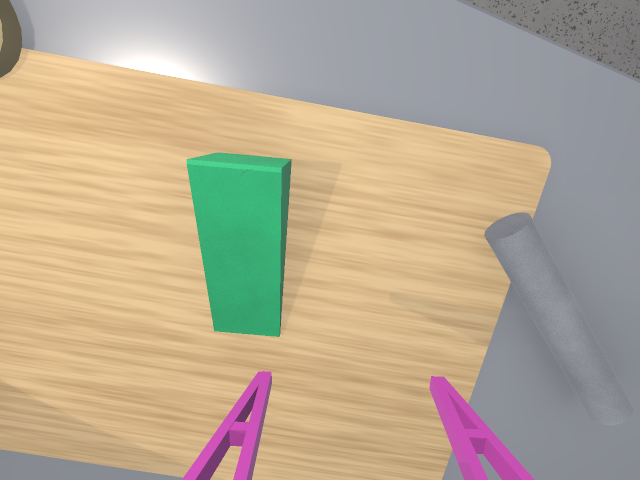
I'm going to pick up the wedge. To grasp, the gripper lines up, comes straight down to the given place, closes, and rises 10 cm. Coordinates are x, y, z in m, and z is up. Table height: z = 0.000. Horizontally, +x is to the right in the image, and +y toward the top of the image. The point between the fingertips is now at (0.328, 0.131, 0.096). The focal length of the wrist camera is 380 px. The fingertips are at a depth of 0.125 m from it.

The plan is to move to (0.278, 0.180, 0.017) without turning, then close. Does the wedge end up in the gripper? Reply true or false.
true

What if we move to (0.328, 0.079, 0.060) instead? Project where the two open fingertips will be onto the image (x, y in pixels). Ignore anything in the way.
(286, 426) and (400, 429)

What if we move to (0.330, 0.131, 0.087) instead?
(282, 362) and (431, 367)
